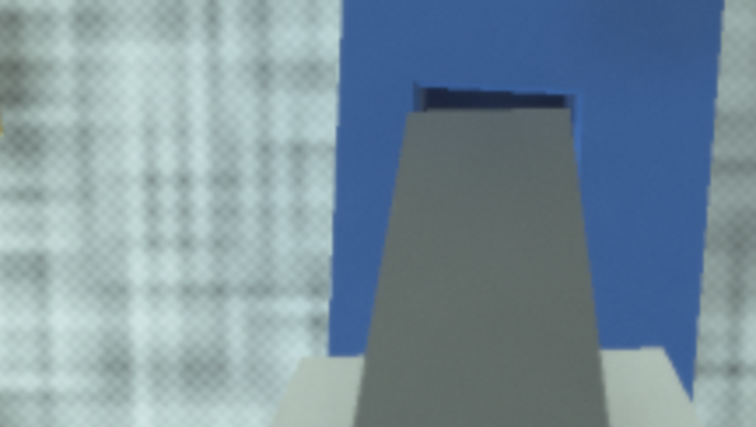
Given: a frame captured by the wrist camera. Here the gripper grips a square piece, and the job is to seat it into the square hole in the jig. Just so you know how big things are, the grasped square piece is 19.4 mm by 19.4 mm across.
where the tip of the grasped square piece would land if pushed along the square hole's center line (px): (490, 155)
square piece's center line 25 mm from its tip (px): (489, 261)
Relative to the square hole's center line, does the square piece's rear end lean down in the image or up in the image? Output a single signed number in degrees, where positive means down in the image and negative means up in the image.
5
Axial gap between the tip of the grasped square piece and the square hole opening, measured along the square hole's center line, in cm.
Can't tell exactly when looking along the axis: roughly 0.00 to 2.30 cm. A look from the side would help.
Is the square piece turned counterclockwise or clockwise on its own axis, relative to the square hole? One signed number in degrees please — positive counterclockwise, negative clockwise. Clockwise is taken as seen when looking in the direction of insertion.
4
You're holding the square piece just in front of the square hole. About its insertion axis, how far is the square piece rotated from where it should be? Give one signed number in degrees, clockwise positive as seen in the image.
-4°
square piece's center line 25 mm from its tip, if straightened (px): (491, 242)
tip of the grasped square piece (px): (490, 186)
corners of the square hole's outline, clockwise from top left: (420, 88), (577, 96), (567, 247), (413, 239)
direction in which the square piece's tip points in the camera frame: [0.01, -0.27, 0.96]
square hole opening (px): (494, 168)
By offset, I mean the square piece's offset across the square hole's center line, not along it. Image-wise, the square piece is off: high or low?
High
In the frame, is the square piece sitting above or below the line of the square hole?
Above
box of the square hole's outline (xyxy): [413, 88, 577, 247]
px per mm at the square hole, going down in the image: 7.5
